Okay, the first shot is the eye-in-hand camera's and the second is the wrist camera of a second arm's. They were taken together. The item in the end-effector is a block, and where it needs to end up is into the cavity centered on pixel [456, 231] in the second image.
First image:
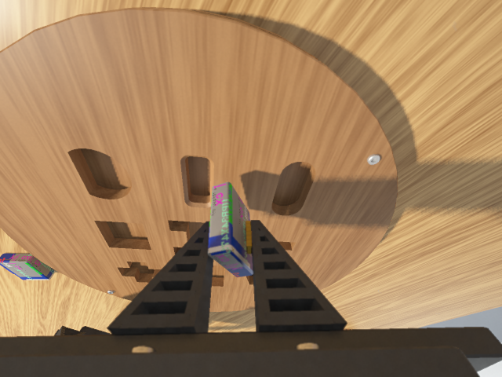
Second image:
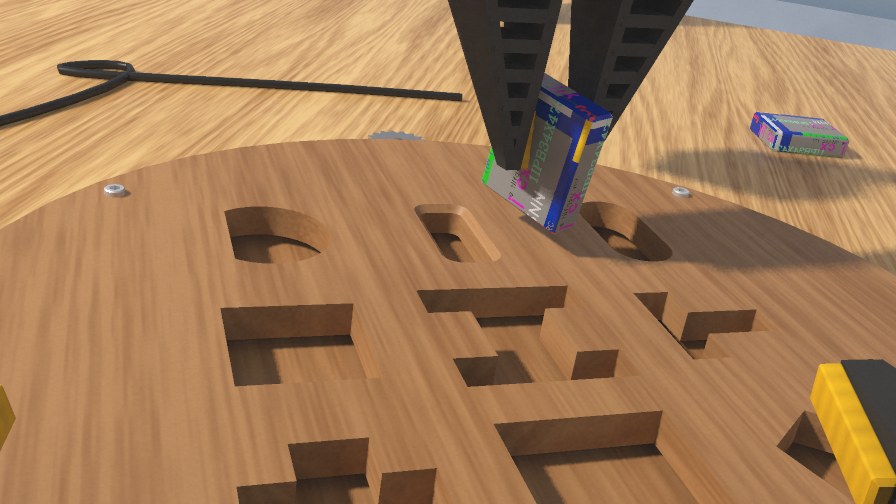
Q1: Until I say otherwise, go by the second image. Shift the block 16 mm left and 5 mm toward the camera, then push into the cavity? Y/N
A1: No. Swing the block's rear end 6.0° left and 6.2° away from the camera, pivoting on its leading end. Roll it 27.1° clockwise, as seen from its rear end. Then make that move, and guide it straight in.
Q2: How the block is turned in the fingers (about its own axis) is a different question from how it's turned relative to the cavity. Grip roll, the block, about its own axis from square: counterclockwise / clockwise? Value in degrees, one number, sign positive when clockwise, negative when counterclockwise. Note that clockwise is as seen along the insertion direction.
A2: -19.8
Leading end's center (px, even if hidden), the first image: [232, 199]
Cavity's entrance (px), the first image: [198, 184]
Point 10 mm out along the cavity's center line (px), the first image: [194, 198]
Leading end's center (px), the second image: [526, 205]
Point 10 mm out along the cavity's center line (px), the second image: [461, 194]
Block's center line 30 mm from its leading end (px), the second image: [561, 94]
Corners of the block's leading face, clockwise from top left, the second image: [482, 183], [501, 178], [571, 227], [552, 234]
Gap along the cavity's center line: 8 mm
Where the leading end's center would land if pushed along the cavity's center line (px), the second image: [521, 233]
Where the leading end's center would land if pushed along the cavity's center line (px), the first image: [232, 189]
